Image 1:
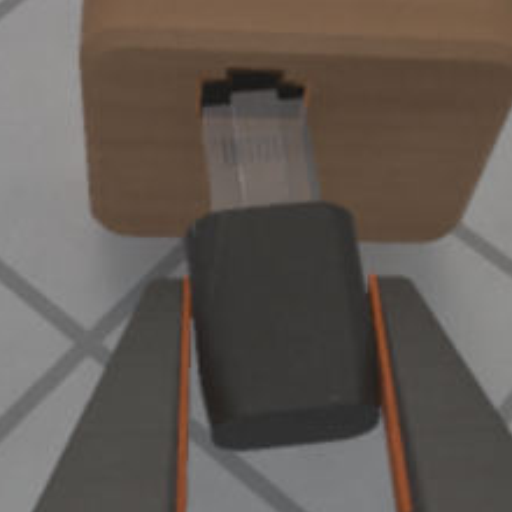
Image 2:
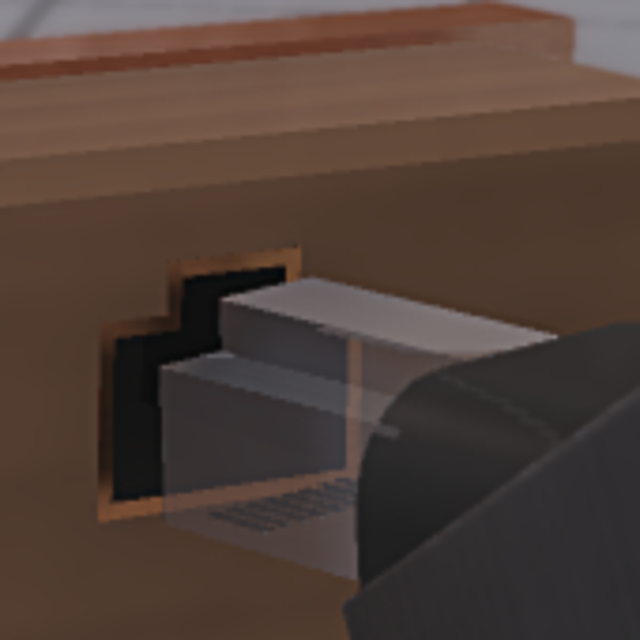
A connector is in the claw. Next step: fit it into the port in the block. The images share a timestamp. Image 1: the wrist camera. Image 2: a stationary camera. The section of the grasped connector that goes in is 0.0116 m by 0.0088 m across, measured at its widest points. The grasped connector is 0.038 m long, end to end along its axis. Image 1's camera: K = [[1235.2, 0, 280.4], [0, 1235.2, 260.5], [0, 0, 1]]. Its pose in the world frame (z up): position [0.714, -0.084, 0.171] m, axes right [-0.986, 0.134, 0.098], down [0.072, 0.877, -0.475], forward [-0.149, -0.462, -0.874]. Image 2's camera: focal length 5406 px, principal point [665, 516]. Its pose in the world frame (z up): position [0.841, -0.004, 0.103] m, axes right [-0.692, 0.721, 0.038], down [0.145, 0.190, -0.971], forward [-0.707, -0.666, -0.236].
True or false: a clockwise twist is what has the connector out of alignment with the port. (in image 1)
False

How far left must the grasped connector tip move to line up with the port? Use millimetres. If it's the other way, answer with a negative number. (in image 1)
0.1

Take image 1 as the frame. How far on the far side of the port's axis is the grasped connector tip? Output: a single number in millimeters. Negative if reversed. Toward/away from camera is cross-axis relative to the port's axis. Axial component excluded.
0.1

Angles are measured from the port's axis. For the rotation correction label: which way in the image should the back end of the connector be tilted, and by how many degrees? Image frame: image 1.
Left, 5.6°

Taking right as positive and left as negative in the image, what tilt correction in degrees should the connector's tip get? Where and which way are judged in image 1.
5.6°
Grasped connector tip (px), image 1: [252, 118]
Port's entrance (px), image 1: [251, 101]
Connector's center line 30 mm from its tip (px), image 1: [286, 354]
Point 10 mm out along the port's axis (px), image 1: [253, 174]
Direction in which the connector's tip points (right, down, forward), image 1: [-0.13, -0.88, 0.46]
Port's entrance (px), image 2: [231, 404]
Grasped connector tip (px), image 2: [265, 417]
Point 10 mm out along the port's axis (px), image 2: [377, 452]
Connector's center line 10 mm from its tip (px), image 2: [433, 461]
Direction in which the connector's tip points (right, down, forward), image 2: [-0.72, -0.19, 0.67]
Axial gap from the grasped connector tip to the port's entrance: 2.3 mm
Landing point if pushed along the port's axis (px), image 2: [233, 406]
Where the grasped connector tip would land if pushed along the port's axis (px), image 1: [252, 102]
